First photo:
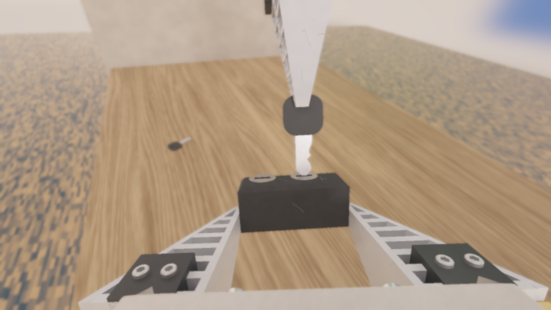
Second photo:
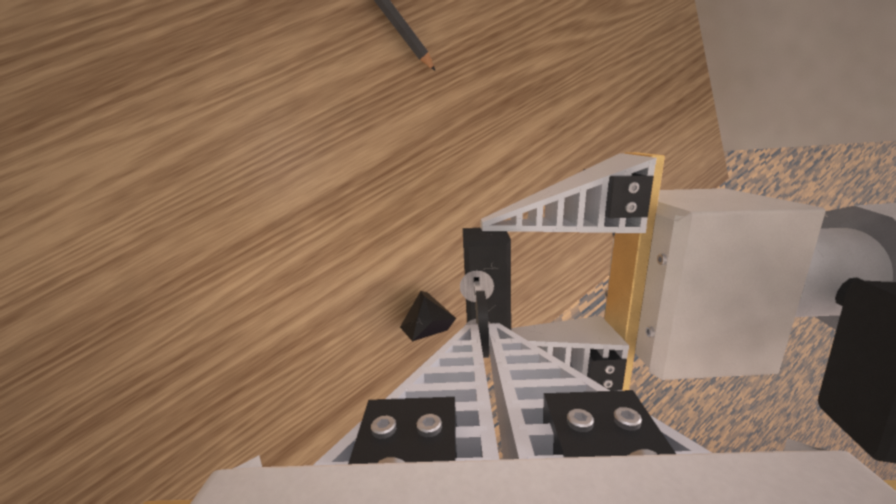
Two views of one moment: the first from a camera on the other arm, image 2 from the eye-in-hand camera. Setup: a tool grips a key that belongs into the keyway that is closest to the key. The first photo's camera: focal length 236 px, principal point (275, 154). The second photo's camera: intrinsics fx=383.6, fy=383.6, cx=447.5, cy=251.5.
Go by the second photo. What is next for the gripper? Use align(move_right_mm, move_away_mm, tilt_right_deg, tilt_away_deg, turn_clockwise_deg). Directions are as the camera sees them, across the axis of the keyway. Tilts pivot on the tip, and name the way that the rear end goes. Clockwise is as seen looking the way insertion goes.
align(0.0, 0.0, 0, 0, 0)
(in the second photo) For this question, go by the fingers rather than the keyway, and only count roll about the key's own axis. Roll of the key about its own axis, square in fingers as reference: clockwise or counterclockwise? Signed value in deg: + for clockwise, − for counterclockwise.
0
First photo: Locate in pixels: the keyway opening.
(304, 175)
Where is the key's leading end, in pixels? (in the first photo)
(304, 174)
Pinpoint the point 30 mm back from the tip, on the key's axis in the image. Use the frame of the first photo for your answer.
(302, 117)
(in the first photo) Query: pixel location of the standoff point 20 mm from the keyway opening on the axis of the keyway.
(303, 138)
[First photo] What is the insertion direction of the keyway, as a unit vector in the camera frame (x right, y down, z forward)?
[0.05, 0.98, 0.22]
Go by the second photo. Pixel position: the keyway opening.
(476, 286)
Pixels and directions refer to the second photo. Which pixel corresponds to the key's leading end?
(476, 287)
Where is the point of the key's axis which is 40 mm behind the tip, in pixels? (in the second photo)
(483, 336)
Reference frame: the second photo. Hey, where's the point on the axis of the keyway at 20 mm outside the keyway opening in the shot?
(479, 307)
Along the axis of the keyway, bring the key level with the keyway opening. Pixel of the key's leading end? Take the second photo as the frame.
(476, 286)
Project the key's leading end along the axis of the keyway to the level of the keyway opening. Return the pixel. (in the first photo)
(304, 175)
